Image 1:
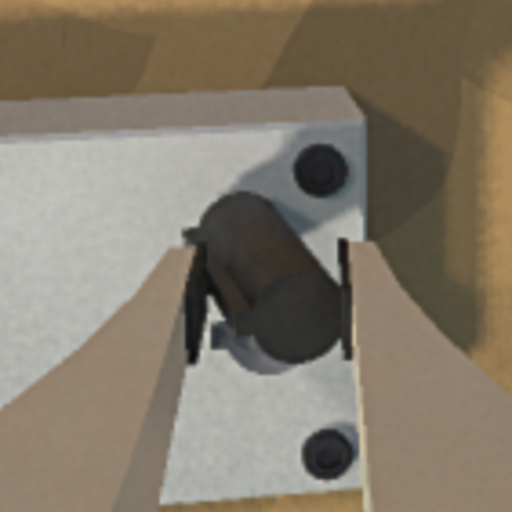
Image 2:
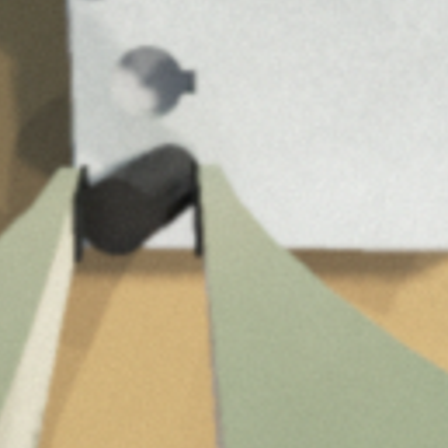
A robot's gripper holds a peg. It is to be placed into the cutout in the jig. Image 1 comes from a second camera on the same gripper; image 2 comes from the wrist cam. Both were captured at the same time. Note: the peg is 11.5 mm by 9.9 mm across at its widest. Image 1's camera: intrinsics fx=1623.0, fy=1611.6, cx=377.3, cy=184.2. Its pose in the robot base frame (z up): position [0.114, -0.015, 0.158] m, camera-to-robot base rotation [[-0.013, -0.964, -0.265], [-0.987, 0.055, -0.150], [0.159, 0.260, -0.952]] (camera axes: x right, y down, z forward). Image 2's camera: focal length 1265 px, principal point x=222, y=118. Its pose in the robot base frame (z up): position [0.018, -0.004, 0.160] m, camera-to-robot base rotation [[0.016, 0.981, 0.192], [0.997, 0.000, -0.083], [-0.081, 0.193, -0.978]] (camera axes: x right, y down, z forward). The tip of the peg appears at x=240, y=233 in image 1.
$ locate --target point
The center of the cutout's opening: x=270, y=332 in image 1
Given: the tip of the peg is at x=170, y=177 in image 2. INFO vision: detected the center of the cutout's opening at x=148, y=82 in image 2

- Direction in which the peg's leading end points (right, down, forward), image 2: [0.23, -0.14, 0.96]
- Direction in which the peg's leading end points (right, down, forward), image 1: [-0.31, -0.29, 0.91]
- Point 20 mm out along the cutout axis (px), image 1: x=288, y=398
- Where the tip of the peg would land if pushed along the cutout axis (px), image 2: x=172, y=172
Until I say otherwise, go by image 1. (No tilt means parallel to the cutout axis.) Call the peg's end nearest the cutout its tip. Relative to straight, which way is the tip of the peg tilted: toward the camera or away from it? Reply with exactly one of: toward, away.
toward
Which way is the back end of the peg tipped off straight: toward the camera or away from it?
The back end is tipped away from the camera.
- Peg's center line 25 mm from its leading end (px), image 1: x=298, y=314
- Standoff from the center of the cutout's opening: 3.2 mm
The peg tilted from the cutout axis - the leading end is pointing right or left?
Left
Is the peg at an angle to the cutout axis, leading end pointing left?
Yes
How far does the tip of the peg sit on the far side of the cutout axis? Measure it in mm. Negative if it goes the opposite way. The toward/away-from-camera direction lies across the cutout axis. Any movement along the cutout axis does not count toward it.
-13.7
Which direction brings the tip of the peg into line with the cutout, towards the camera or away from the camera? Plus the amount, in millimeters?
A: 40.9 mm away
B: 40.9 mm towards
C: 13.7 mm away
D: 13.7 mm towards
C
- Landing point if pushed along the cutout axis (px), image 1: x=237, y=225
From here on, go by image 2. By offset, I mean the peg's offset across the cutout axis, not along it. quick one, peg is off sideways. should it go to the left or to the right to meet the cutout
to the left
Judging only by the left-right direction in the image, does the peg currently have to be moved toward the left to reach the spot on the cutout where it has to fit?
Yes
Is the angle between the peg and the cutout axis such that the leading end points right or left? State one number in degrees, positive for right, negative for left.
9
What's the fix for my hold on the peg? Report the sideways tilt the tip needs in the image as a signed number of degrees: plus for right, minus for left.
-9°
